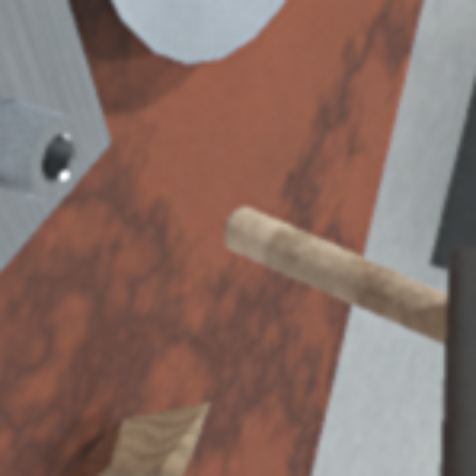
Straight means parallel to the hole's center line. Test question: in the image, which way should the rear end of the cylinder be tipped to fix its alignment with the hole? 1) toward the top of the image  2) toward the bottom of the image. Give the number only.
1

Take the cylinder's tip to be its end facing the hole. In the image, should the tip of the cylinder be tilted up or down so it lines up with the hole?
down

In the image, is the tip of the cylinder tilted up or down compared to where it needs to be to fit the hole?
up

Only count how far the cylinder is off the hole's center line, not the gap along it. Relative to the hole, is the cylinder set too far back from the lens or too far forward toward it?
Too far back from the lens, 3 mm.

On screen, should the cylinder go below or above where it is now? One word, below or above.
above

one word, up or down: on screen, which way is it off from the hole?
down
